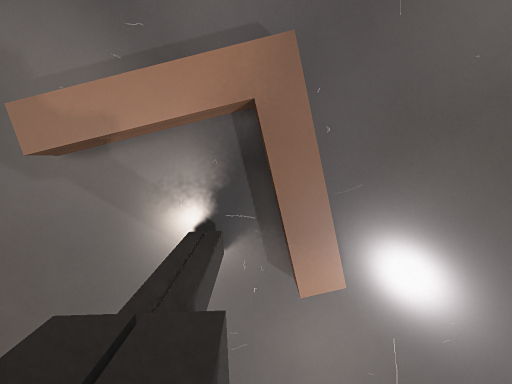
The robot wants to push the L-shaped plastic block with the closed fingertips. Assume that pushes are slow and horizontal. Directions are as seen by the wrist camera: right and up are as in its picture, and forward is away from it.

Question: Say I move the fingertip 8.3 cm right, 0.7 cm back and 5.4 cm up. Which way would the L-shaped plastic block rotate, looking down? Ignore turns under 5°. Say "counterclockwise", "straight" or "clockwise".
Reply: counterclockwise
